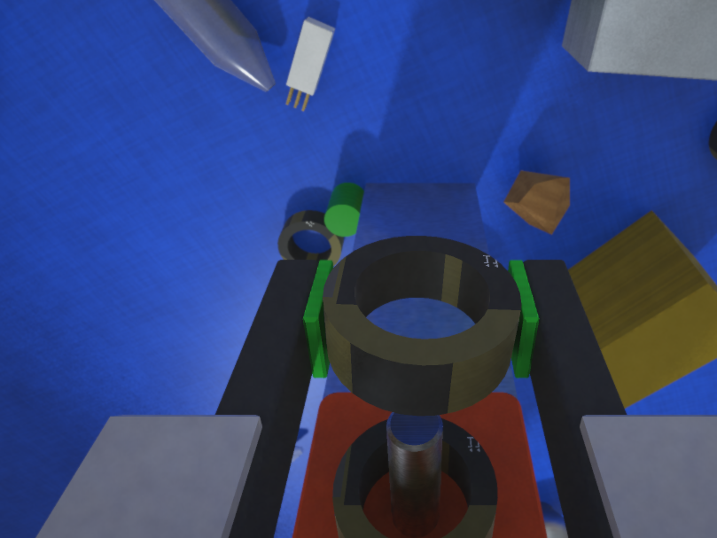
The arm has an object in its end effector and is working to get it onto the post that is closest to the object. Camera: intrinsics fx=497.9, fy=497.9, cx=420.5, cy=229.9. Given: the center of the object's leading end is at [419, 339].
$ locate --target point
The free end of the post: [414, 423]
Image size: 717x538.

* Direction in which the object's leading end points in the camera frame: [-0.04, 0.84, 0.54]
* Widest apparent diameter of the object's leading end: 184 px
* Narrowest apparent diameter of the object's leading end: 135 px
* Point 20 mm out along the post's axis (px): [413, 339]

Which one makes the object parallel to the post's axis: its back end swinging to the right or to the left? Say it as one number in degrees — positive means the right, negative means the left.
-2.6
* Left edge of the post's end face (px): [390, 423]
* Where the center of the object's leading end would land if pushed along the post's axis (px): [419, 386]

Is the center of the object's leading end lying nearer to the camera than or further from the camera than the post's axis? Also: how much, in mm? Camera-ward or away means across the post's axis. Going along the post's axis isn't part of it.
Further, 7.9 mm

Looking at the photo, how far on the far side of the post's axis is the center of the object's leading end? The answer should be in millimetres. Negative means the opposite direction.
+7.9
